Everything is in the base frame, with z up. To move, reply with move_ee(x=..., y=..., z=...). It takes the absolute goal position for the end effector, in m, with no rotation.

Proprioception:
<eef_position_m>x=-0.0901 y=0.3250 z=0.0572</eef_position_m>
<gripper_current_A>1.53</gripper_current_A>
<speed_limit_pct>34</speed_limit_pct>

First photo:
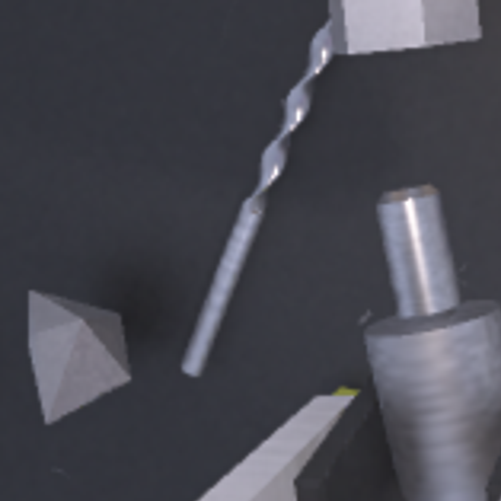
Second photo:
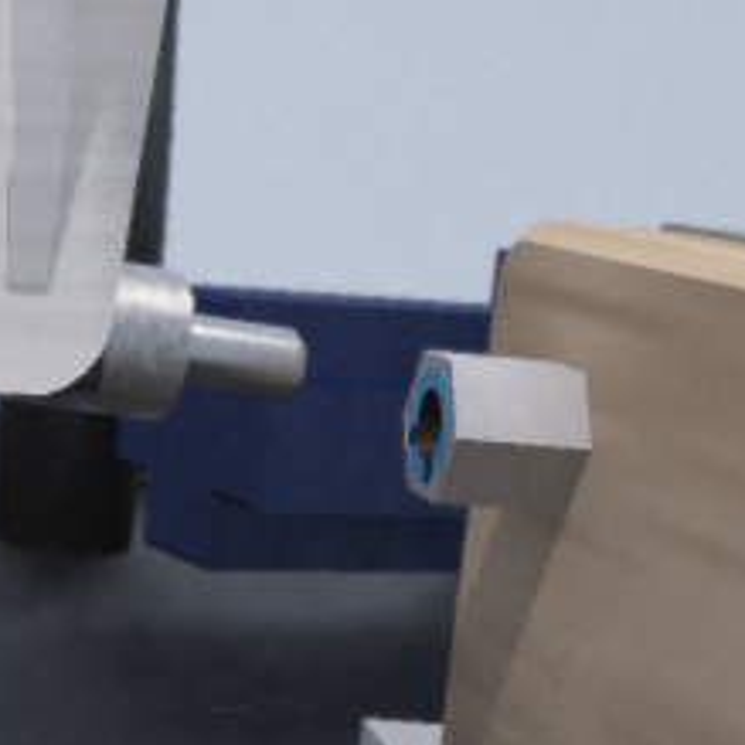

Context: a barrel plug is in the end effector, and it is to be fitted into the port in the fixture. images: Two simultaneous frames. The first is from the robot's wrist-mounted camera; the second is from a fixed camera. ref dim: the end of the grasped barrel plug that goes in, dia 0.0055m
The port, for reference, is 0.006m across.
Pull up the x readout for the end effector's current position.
-0.0901 m
